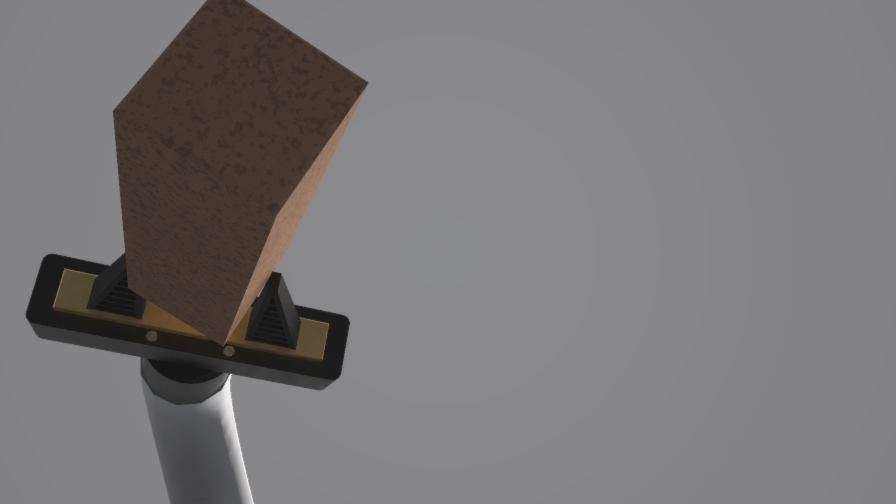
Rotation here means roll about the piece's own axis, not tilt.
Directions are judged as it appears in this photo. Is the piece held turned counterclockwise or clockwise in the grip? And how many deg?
clockwise, 21°
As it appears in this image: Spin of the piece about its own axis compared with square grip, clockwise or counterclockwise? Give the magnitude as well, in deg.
clockwise, 21°
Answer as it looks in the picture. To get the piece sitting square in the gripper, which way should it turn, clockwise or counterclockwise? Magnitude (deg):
counterclockwise, 21°
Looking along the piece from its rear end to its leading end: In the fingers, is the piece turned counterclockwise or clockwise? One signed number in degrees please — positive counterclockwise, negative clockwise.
21
